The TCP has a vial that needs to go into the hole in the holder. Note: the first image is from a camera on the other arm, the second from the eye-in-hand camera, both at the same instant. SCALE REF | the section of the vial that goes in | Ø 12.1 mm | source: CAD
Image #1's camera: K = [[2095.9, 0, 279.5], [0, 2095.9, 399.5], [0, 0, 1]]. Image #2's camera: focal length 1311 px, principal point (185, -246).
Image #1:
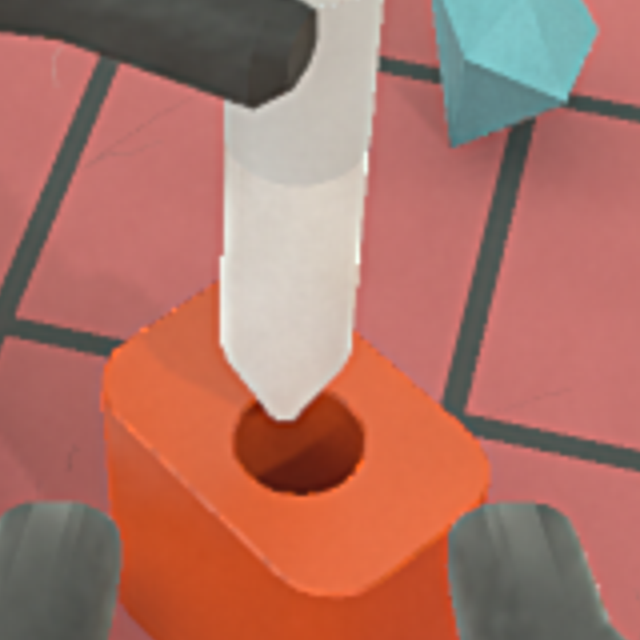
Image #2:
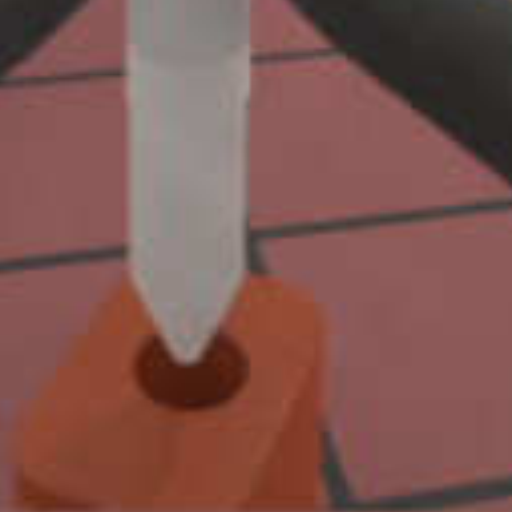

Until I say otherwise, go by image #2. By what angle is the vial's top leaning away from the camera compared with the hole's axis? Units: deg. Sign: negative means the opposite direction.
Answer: 0.0

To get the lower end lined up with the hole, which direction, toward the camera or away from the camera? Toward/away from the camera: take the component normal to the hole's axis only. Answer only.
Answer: Away

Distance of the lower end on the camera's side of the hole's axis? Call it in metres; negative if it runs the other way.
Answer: 0.002

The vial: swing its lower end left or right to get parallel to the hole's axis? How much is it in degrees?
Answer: 0.0 degrees
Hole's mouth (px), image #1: (299, 439)
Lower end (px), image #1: (283, 408)
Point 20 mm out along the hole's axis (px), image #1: (307, 311)
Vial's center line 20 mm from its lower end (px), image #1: (290, 276)
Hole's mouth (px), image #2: (191, 364)
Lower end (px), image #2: (186, 353)
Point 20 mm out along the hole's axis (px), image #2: (191, 210)
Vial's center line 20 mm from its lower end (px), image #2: (187, 195)
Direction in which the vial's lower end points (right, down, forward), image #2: [0.00, 0.96, 0.29]
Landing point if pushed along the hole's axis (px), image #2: (186, 378)
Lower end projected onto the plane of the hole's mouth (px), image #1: (282, 428)
